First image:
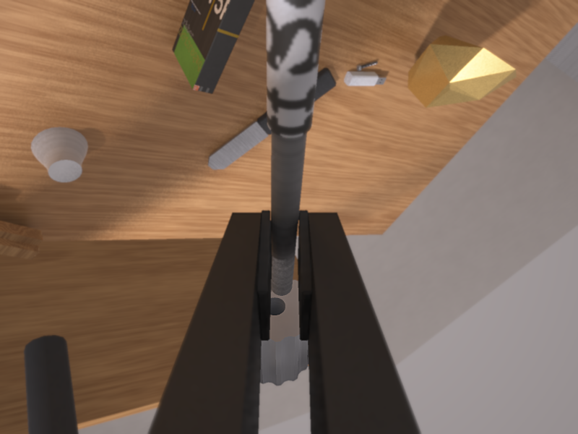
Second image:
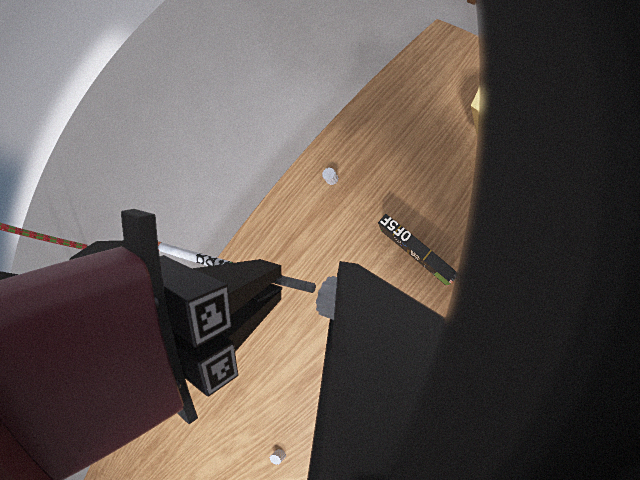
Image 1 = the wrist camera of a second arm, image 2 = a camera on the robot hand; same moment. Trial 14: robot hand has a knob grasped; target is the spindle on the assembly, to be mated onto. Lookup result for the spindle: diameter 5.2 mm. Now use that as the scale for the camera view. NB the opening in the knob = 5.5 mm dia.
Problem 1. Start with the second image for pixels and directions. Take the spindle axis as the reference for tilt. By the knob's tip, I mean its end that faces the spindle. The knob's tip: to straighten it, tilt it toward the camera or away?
Toward, by 12°.
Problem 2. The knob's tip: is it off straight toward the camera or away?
Away, by 12°.
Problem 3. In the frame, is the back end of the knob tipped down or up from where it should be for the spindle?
down
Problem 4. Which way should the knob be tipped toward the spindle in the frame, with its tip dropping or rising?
dropping
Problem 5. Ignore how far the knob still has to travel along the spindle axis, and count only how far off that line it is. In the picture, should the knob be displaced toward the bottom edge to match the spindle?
No
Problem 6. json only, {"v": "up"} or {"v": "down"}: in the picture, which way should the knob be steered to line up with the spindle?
{"v": "up"}
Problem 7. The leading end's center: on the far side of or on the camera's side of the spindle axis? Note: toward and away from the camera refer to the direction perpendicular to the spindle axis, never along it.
Camera's side
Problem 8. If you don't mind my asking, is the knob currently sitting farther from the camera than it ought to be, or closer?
closer
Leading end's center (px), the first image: (274, 306)
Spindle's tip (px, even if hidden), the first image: (281, 286)
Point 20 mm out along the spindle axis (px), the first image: (279, 319)
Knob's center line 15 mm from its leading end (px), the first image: (275, 339)
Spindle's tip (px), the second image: (314, 288)
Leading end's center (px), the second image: (327, 295)
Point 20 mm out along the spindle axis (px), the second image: (353, 297)
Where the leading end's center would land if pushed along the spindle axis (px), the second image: (313, 292)
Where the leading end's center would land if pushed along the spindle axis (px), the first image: (274, 293)
